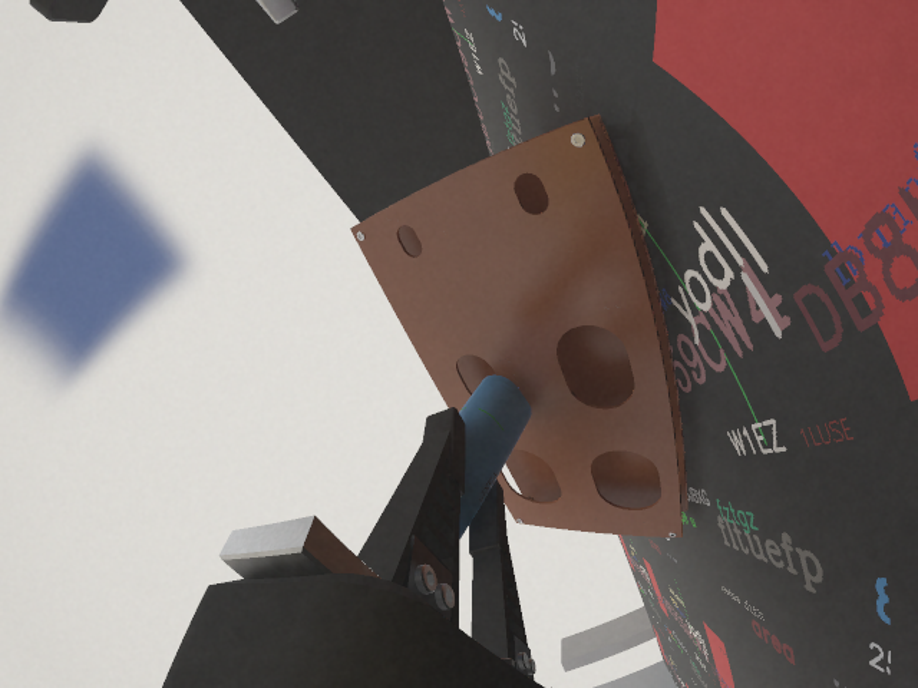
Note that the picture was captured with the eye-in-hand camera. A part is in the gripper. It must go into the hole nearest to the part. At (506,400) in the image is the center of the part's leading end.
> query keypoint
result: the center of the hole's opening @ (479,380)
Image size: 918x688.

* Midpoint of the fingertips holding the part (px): (467,457)
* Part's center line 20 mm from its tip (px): (486,430)
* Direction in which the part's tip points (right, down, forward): [0.48, -0.53, 0.70]
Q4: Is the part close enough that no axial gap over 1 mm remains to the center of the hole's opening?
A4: No
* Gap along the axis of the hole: 4.0 mm
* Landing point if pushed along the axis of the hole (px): (509,394)
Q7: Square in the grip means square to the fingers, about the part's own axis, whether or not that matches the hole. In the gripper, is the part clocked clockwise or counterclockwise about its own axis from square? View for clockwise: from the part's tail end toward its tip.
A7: Counterclockwise
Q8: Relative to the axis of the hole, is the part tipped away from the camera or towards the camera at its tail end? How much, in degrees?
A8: 0.7° towards
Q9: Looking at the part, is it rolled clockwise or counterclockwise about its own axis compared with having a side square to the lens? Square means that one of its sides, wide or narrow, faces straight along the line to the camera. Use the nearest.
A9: Clockwise
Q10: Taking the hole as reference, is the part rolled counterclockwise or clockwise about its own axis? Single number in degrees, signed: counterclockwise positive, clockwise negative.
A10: 13.0
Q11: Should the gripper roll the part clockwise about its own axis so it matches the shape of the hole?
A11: Yes
